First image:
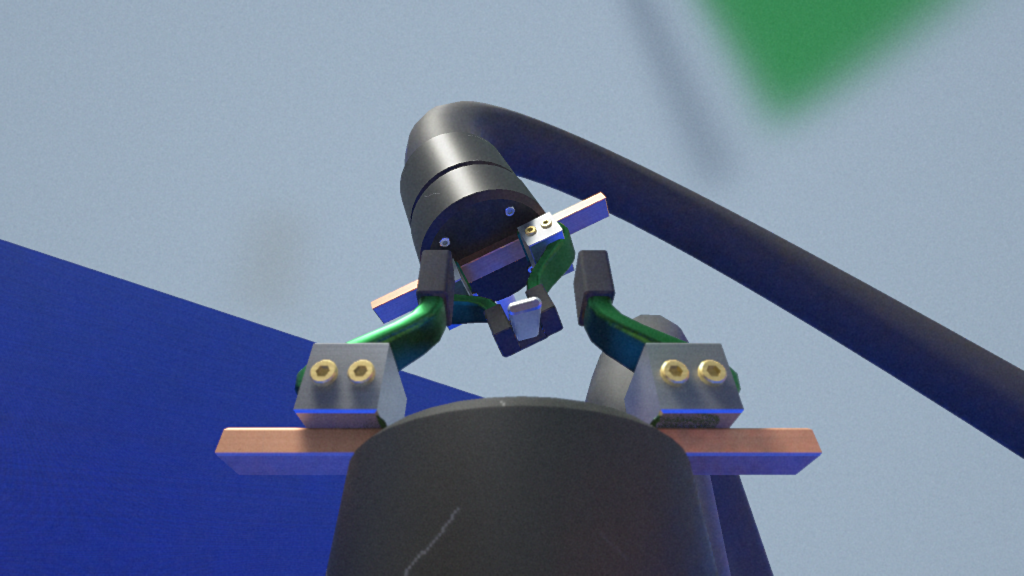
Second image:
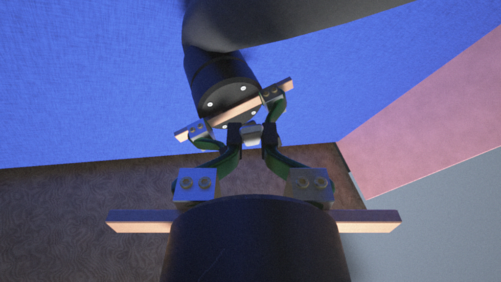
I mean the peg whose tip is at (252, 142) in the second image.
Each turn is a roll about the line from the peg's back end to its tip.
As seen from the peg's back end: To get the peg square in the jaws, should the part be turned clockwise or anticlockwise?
Clockwise
